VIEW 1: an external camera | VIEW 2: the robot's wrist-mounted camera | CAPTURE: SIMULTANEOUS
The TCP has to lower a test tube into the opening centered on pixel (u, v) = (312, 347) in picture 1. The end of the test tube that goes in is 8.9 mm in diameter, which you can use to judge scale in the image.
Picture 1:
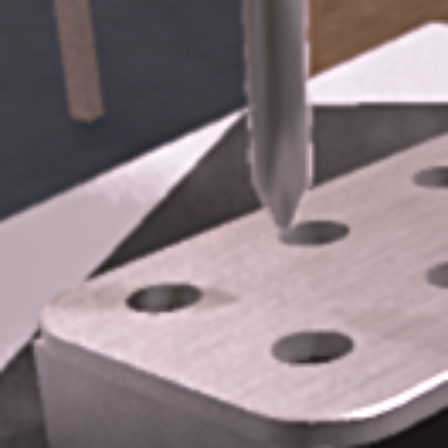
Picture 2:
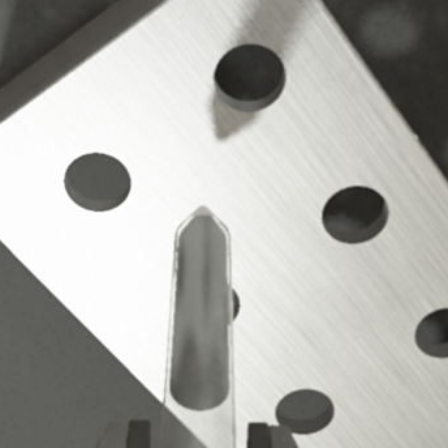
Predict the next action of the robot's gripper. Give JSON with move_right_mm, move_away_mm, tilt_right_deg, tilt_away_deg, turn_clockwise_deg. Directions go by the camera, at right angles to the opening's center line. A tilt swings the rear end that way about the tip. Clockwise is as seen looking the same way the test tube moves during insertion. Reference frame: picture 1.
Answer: {"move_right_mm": 2.4, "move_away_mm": -18.0, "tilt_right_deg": -3, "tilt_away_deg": 1, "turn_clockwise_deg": 0}
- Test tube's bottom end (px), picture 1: [284, 232]
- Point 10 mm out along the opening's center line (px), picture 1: [305, 281]
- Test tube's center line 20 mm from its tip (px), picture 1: [278, 100]
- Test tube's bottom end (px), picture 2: [203, 210]
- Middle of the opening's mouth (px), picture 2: [97, 182]
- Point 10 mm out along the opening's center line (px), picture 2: [91, 211]
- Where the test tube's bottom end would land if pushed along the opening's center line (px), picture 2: [202, 179]
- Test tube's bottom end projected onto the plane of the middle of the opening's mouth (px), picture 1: [290, 300]
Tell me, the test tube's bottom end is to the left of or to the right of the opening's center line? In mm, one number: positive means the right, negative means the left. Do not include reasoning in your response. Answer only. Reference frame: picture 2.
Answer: 18
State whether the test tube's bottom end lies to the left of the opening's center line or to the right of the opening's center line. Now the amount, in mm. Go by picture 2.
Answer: Right, 18 mm
